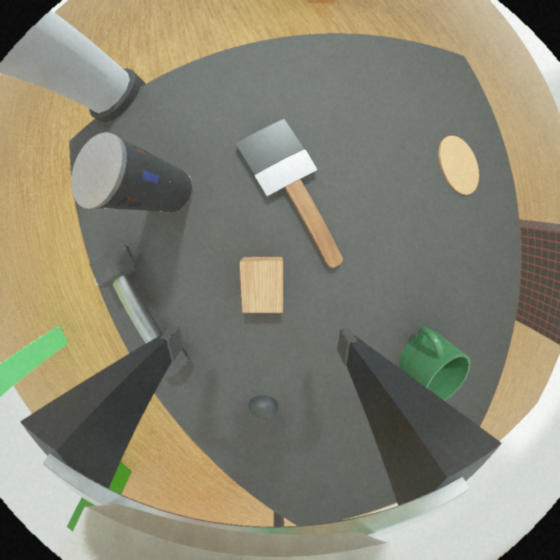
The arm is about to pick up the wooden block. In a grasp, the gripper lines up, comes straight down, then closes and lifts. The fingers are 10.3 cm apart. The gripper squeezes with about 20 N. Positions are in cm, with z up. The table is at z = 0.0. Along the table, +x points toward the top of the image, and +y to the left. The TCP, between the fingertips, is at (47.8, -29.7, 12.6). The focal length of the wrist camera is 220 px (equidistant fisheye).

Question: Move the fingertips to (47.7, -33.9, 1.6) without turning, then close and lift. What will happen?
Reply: A finger hits the wooden block on the way in.
